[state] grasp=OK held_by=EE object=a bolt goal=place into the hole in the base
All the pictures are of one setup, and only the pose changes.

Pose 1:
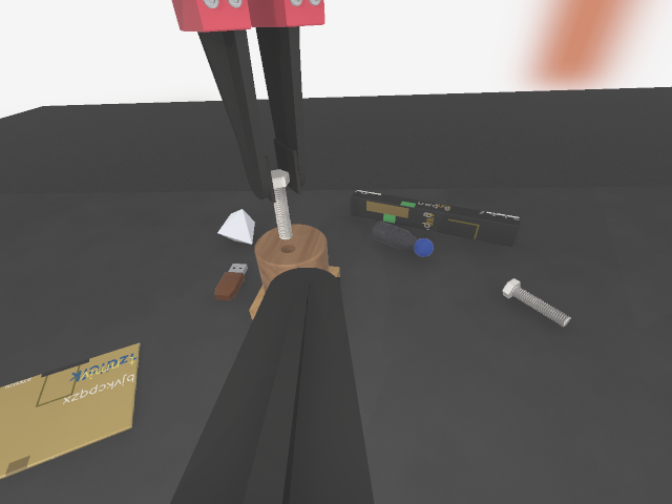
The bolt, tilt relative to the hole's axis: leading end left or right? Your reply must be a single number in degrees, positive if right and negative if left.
0
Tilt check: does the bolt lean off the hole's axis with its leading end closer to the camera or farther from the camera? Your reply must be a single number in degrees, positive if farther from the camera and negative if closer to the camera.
0
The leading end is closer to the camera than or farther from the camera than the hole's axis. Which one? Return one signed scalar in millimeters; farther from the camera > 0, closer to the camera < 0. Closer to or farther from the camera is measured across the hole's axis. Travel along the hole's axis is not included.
0.0
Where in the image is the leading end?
(286, 236)
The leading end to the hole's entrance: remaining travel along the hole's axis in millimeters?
9.5 mm

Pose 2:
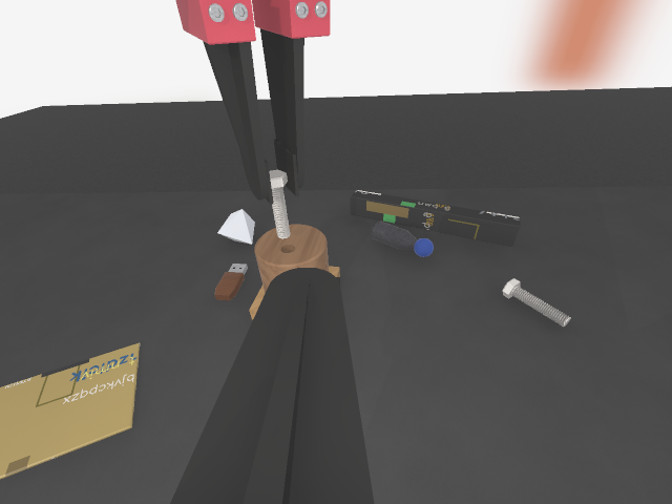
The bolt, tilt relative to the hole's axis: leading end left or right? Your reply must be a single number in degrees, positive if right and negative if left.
0
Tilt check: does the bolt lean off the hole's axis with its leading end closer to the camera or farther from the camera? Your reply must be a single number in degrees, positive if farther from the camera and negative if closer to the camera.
0
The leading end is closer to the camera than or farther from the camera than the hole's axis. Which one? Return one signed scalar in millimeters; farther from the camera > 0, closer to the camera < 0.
3.7
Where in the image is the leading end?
(283, 235)
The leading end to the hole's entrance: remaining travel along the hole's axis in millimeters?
8.0 mm

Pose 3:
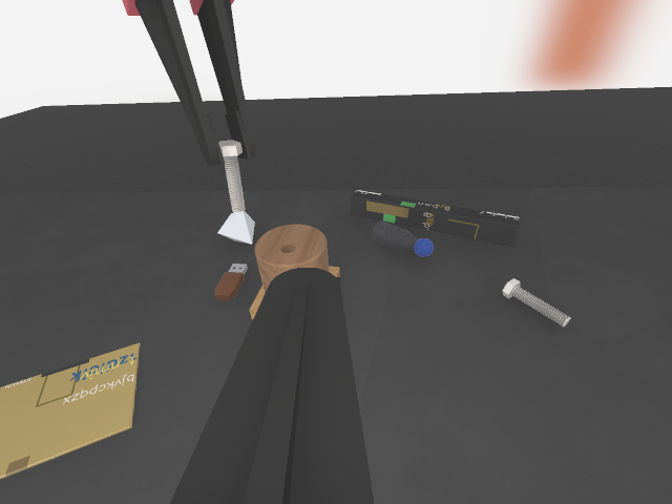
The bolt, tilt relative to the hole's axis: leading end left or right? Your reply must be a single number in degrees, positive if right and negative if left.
-5
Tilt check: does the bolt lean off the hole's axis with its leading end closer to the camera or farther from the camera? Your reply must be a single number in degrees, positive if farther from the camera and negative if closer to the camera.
-1
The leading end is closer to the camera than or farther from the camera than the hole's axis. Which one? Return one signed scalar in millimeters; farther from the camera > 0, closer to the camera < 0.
18.9
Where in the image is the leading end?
(238, 209)
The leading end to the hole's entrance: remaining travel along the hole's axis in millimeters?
22.7 mm

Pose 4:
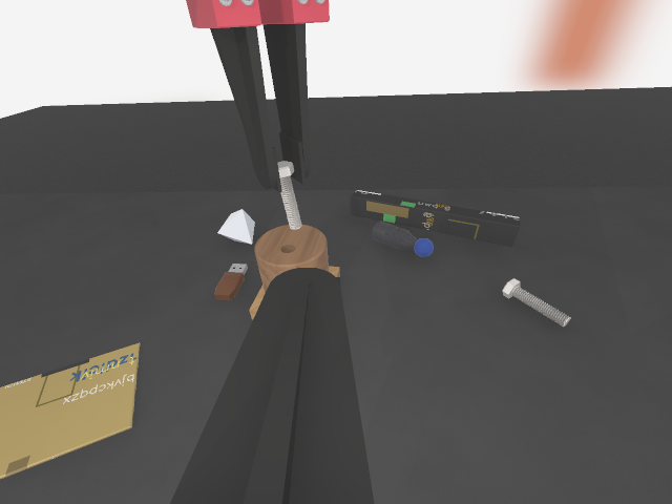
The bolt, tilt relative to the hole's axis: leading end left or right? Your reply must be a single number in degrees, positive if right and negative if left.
6
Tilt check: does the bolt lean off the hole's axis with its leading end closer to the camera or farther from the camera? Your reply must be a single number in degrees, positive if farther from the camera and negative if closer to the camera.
-4
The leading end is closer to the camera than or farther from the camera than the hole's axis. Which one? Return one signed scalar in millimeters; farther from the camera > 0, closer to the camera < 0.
7.9
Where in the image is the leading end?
(296, 226)
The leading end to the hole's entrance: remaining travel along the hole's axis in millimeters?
10.5 mm

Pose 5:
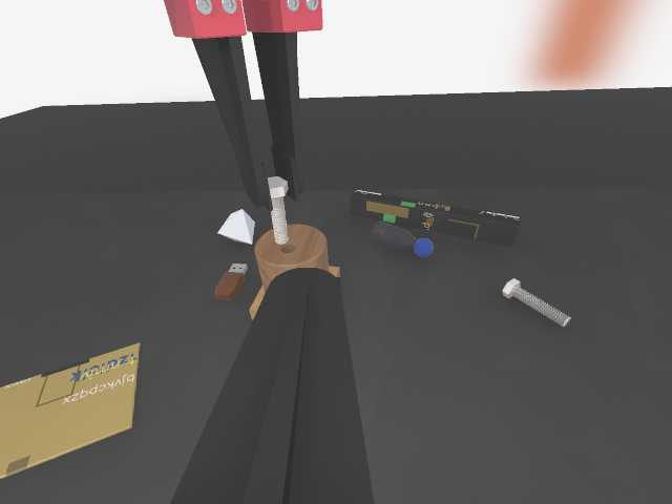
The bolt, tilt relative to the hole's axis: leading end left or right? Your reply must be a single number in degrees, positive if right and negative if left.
-2
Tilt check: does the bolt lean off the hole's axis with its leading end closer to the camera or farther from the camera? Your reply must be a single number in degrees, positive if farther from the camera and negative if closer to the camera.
7
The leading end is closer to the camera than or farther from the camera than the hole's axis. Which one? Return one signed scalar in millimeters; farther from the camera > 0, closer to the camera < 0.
-1.3
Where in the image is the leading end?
(281, 240)
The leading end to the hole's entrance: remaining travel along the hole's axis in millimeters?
8.1 mm

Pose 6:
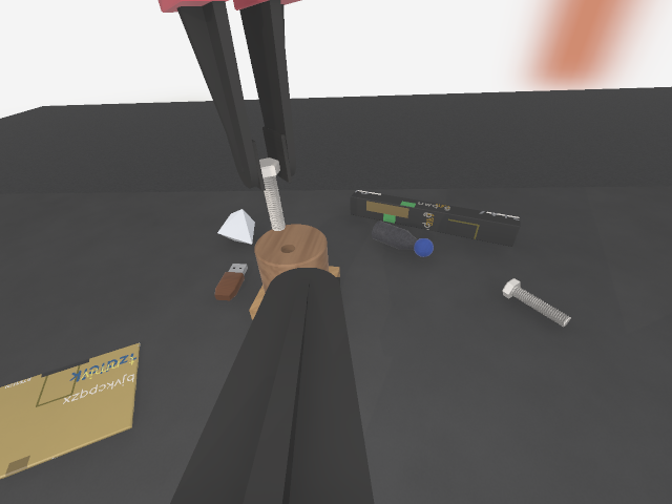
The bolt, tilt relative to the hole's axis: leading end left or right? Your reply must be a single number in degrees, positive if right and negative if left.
1
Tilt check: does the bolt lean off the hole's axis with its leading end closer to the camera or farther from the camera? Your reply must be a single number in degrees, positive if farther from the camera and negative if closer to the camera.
1
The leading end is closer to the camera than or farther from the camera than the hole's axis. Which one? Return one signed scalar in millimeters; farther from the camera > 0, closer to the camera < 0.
-0.9
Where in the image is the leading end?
(278, 227)
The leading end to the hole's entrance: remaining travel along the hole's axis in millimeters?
16.9 mm

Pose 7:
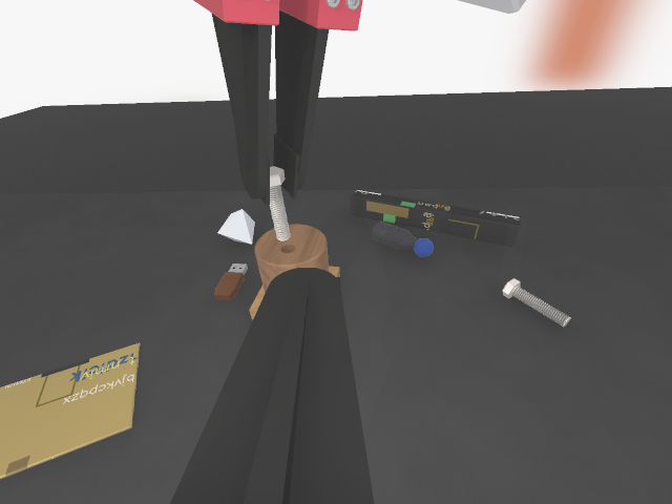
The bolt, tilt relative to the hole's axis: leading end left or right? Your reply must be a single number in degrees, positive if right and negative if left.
2
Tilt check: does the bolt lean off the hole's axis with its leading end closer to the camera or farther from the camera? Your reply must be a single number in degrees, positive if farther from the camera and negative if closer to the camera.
1
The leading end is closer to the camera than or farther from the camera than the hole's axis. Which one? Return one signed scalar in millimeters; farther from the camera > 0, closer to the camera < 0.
-8.9
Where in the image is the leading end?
(283, 237)
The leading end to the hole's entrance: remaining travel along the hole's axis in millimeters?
15.1 mm

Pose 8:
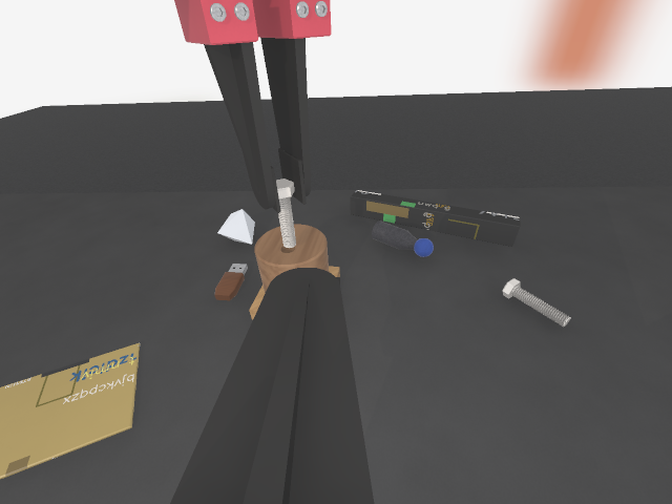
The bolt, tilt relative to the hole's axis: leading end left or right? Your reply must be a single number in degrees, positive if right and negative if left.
0
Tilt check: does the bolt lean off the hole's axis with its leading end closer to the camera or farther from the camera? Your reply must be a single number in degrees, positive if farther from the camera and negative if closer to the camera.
1
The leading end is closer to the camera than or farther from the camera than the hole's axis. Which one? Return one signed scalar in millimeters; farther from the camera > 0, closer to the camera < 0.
-3.9
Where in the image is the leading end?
(289, 244)
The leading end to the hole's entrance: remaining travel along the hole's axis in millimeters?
5.8 mm
